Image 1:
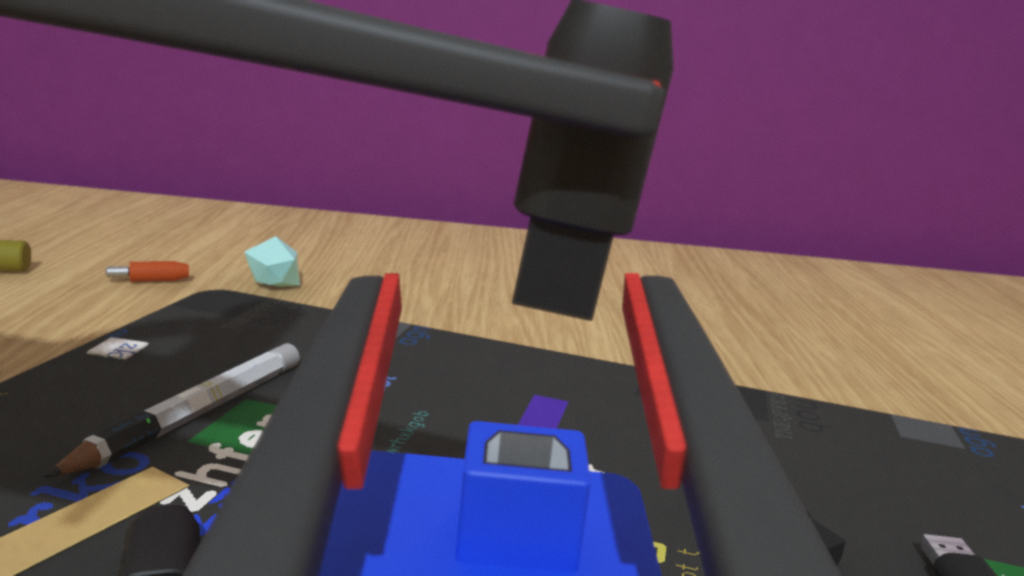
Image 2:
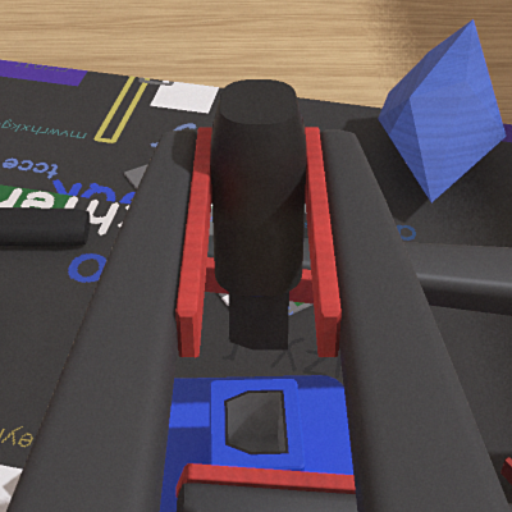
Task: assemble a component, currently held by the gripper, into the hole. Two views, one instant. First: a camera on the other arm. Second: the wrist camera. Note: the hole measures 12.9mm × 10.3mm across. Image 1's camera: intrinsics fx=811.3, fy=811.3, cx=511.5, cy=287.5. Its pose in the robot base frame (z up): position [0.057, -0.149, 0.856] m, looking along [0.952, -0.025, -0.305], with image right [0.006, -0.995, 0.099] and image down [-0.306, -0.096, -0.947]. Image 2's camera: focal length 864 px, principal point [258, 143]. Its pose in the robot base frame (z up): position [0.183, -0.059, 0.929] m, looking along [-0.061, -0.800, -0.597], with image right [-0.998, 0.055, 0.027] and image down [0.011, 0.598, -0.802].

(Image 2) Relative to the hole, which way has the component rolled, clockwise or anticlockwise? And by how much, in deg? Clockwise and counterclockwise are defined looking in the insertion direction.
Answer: 3° clockwise

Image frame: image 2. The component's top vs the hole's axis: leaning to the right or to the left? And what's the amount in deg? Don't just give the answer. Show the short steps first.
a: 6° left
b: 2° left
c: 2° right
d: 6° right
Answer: Lower end at [258, 325]
30 mm back along its center line: [258, 178]
If it were straight, that would be at [264, 190]
The difference has a component of 6.0 px to the left
At about 6.59 px/mm, that's 6.0 / 6.59 = 0.9 mm
Its top leans asin(0.9 / 30) = 2° that way, so its lower end points to the right
Answer: b

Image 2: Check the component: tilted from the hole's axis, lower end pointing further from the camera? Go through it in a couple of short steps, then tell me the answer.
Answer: Lower end at [258, 325]
30 mm back along its center line: [258, 178]
If it were straight, that would be at [264, 190]
The difference has a component of 13.1 px further from the camera
At about 4.19 px/mm, that's 13.1 / 4.19 = 3.1 mm
Its top leans asin(3.1 / 30) = 6° that way, so its lower end points nearer to the camera
Answer: no

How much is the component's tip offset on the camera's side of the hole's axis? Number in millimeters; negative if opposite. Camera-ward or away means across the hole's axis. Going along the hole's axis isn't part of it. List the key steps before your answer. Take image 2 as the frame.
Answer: Image 2: lower end at [258, 325], hole at [255, 421]
Image 1: lower end at [552, 303], hole at [527, 449]
Let g be the gap along the axis, d the offset away from image 2's camera, and s the offset to the right in image 2
s ≈ -0.2 mm
In image 2 it looks 15.6 mm out along the axis: 0.58 g + 0.81 d = 15.6
In image 1 it looks 22.3 mm out along the axis: 0.88 g - 0.01 d - 0.48 s = 22.3
Solving: g = 25.2 mm, d = 1.2 mm
Answer: -1.2
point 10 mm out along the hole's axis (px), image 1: [533, 393]
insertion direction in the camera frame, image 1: [-0.10, 0.95, 0.31]
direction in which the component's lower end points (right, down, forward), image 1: [-0.20, 0.94, 0.28]
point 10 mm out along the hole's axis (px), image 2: [256, 387]
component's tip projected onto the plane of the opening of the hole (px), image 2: [254, 416]
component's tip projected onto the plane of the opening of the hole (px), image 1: [534, 450]
